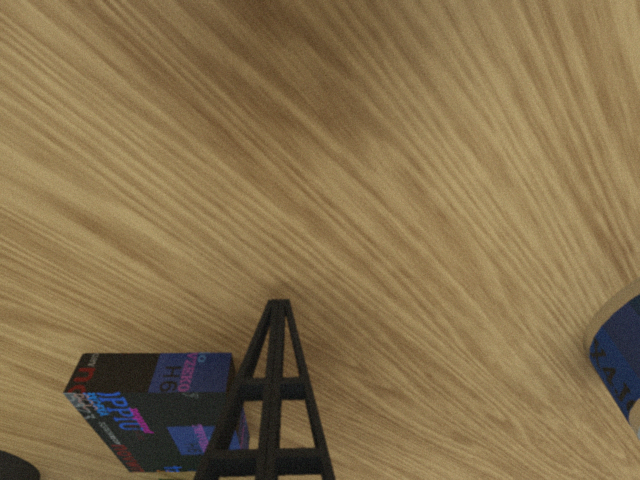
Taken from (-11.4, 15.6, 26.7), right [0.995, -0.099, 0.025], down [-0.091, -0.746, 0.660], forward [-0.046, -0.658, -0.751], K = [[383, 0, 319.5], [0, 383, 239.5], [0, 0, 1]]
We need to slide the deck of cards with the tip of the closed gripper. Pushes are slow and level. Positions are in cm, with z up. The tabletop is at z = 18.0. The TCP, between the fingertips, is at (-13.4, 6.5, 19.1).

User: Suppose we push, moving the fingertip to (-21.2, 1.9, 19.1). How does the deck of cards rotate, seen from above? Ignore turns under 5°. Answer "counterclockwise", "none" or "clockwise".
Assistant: counterclockwise

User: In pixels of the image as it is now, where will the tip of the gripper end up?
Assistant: (102, 393)

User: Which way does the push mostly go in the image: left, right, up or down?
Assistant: left

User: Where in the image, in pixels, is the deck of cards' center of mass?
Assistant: (174, 419)

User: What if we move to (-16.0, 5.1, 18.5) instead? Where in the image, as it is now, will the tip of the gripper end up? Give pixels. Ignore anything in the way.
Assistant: (211, 320)

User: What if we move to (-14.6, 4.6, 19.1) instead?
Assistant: (254, 341)

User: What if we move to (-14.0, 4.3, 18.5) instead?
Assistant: (271, 328)

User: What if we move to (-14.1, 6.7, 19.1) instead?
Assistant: (253, 301)
